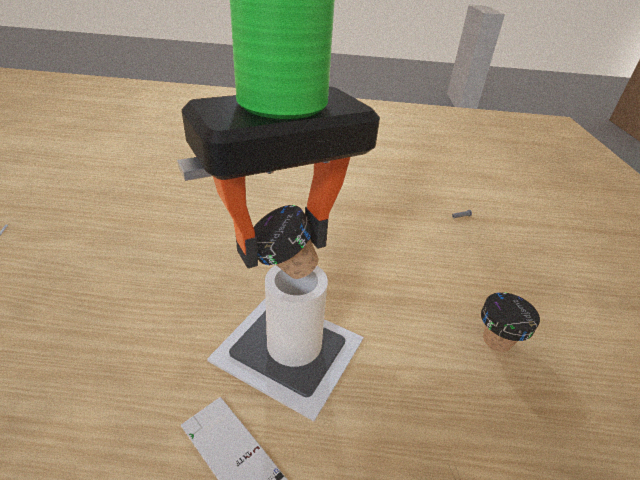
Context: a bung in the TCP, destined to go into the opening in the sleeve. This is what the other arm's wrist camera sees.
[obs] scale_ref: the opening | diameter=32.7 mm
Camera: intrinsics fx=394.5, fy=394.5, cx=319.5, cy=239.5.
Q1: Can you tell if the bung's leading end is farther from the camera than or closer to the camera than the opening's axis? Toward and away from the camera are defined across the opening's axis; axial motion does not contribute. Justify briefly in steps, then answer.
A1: Bottom at (303, 265), opening at (296, 279)
Gap along the axis ≈ 12.5 mm
Pushed straight in, it lands at (303, 278)
Its miss has a component of 1.8 px farther from the camera
Scale that way ≈ 0.91 px/mm
Offset = 1.8 / 0.91 = 2.0 mm
Final answer: Farther
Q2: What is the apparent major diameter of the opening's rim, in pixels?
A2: 44
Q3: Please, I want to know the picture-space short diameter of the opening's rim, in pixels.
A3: 30
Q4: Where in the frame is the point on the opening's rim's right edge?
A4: (318, 280)
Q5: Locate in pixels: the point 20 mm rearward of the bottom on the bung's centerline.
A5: (289, 247)
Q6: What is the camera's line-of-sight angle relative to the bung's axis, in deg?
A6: 55
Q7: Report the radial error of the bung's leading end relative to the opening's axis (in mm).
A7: 5.3
